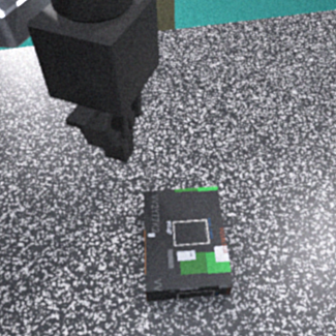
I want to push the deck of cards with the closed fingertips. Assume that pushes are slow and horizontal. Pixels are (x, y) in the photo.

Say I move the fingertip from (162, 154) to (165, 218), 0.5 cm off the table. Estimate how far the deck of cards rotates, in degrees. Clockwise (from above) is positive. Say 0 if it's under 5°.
-10
